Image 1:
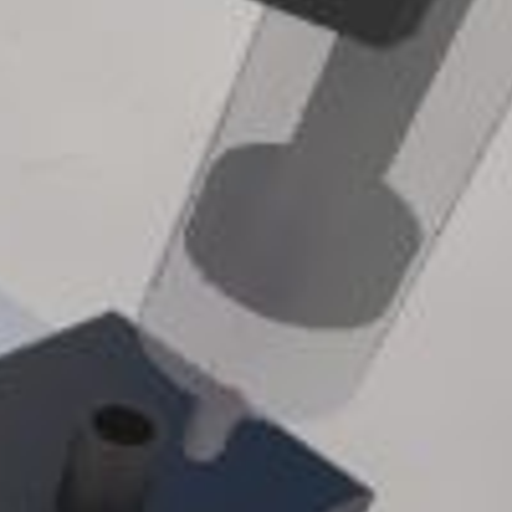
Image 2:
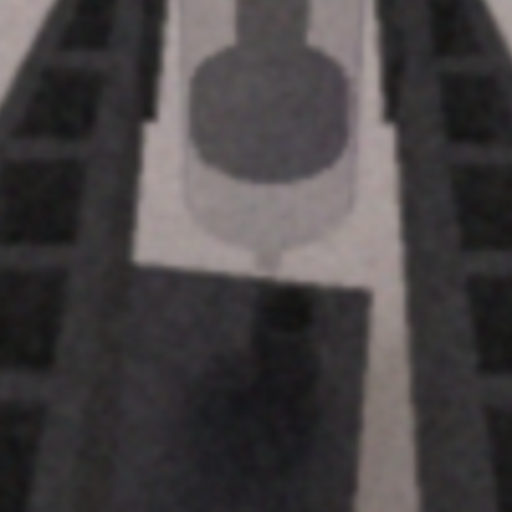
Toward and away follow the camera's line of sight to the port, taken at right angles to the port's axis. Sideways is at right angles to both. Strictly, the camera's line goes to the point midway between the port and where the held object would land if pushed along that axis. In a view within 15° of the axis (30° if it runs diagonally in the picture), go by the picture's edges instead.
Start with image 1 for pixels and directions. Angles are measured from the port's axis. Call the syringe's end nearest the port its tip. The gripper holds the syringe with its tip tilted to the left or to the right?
The tip is tilted to the left.
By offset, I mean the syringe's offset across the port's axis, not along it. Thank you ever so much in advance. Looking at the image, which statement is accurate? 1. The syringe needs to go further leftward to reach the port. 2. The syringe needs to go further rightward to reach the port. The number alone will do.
1
